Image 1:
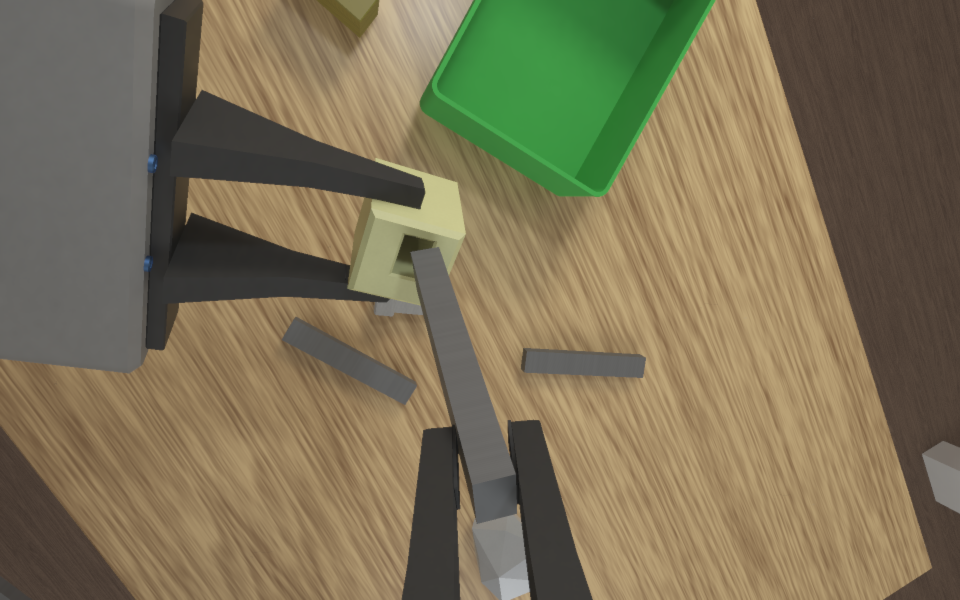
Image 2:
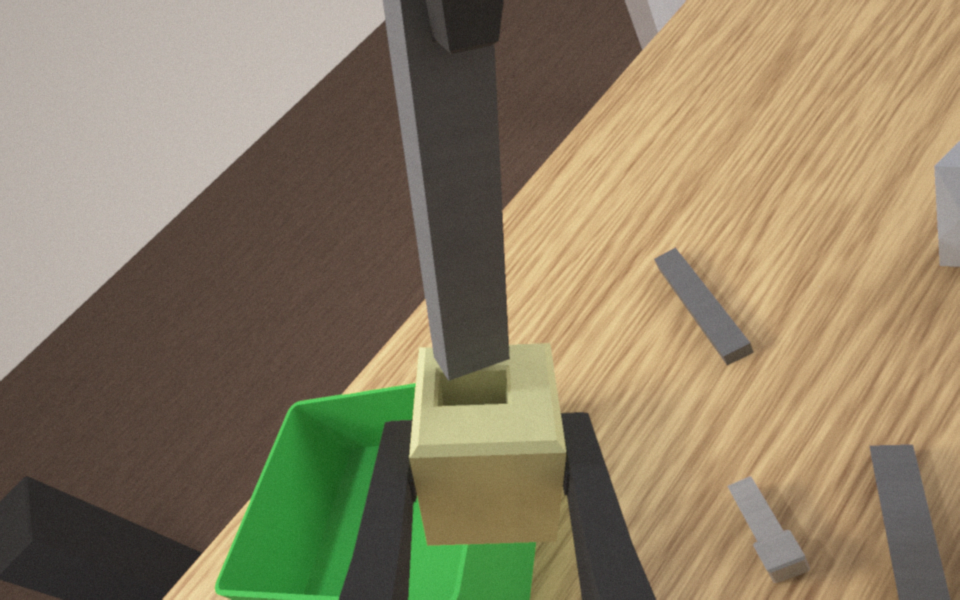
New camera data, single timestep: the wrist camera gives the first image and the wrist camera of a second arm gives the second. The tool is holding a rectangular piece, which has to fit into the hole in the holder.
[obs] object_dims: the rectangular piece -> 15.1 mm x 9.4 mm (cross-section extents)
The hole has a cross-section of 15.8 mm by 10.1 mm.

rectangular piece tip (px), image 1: (427, 268)
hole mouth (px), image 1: (412, 258)
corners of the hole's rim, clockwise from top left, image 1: (404, 235), (434, 243), (419, 281), (391, 274)
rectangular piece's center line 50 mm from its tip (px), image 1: (458, 373)
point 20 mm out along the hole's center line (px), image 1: (413, 294)
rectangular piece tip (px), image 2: (471, 358)
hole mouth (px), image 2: (472, 385)
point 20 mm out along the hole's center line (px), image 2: (468, 321)
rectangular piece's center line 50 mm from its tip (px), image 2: (451, 147)
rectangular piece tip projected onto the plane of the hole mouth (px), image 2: (472, 368)
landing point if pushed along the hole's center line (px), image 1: (427, 262)

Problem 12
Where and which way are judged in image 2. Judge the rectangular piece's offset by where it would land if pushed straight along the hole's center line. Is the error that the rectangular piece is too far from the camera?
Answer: Yes

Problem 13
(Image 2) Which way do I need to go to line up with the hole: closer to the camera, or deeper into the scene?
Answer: Closer to the camera.

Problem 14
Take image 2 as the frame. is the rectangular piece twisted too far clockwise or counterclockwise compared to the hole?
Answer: counterclockwise

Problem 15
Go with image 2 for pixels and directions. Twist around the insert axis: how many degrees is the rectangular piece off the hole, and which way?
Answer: 24°, counterclockwise

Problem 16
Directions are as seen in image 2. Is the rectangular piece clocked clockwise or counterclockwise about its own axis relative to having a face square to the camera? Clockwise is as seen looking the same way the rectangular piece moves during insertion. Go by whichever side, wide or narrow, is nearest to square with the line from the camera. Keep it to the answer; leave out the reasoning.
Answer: counterclockwise

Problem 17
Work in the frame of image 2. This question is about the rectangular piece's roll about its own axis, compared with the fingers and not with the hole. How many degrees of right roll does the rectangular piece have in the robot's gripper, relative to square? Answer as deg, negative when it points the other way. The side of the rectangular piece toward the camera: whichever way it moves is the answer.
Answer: 0

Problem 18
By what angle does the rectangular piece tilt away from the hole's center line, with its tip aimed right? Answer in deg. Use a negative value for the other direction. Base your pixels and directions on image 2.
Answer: +1

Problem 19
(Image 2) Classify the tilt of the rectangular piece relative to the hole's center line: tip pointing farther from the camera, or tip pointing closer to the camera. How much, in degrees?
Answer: closer, 7°

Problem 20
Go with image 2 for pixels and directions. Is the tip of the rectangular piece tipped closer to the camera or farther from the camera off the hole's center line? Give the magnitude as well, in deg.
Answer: closer, 7°
